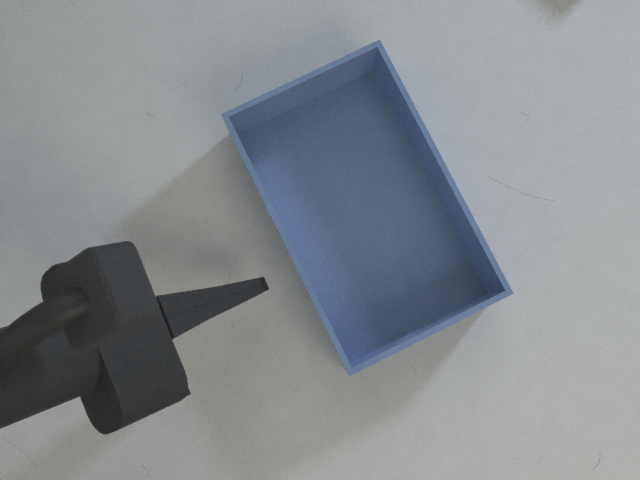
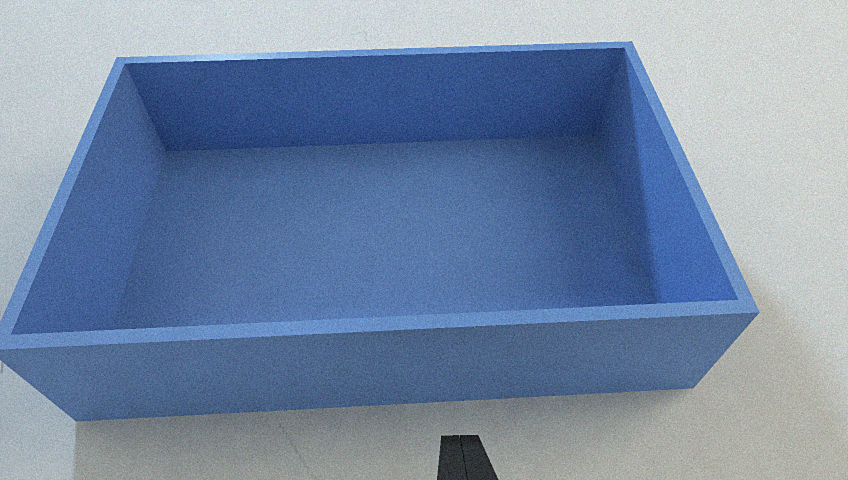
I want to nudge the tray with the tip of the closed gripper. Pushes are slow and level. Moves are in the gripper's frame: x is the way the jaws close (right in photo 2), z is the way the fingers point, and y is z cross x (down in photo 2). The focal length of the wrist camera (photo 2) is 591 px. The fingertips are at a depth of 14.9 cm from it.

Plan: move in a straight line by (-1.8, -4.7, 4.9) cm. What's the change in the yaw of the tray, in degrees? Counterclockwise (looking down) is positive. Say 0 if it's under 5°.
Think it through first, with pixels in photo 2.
The push goes from (459, 463) to (392, 248).
In photo 2, it goes mostly up.
The center of mass is at (385, 225). Projected to the push's height, it's at (383, 207).
The push's line passes through the center of mass.
Pushing up, through the center of mass, slides it with almost no turn.
Answer: 0

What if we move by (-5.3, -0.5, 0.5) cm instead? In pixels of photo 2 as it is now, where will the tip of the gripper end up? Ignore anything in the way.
(252, 436)

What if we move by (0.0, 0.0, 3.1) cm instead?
(452, 410)

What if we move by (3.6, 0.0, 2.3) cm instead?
(577, 420)

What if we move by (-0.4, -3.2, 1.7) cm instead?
(438, 320)

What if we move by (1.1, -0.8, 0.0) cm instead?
(501, 431)

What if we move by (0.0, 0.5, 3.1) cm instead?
(452, 426)
